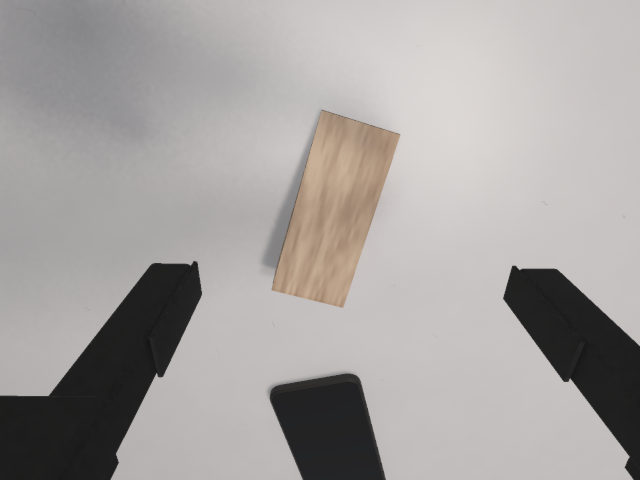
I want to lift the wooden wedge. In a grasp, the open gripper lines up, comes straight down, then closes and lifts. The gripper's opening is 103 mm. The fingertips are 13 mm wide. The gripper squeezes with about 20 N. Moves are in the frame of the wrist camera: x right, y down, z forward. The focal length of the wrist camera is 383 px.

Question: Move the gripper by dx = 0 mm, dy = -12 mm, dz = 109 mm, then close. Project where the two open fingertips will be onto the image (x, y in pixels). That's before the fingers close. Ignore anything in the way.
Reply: (255, 241) and (421, 244)

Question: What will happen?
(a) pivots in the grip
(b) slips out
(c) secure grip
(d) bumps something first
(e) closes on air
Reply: c
